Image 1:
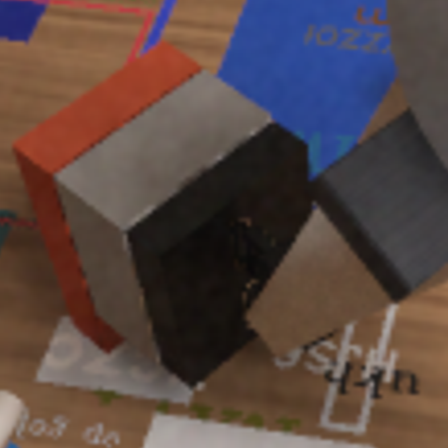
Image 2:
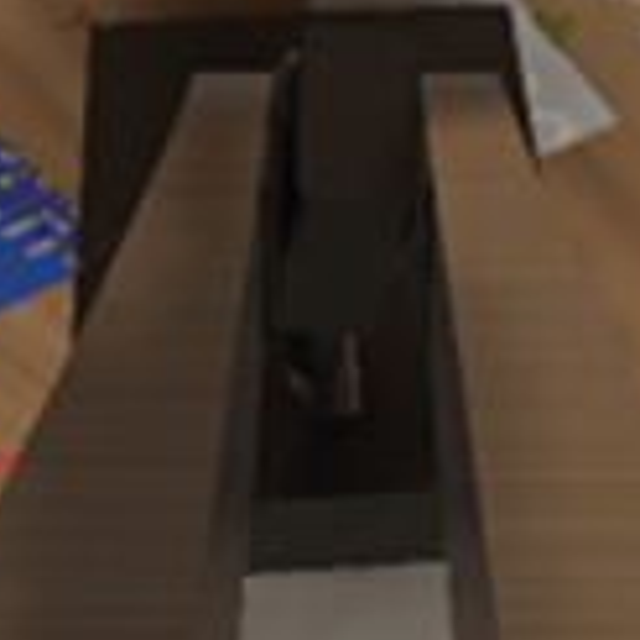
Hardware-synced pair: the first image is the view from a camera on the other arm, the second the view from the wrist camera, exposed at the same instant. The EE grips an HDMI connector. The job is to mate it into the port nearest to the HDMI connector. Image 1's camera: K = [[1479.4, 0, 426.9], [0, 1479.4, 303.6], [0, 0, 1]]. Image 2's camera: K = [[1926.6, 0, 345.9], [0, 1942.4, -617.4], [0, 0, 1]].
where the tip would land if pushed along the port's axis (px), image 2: (310, 327)
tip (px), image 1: (253, 245)
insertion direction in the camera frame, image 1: [-0.74, -0.53, 0.42]
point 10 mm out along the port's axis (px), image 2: (318, 258)
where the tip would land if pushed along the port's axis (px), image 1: (245, 240)
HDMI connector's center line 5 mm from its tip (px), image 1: (265, 259)
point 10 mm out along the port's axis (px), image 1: (273, 264)
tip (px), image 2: (310, 310)
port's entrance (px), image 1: (243, 241)
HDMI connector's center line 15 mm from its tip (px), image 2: (336, 199)
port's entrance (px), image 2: (318, 329)
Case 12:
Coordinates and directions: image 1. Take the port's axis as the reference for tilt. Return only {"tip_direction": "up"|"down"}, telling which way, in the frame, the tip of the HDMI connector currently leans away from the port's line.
{"tip_direction": "up"}
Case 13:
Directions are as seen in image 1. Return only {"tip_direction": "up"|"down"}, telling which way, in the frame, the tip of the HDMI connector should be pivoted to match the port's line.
{"tip_direction": "down"}
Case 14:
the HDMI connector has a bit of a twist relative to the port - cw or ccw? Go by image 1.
cw
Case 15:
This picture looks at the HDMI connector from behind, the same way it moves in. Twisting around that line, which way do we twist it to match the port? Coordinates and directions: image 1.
Counterclockwise.
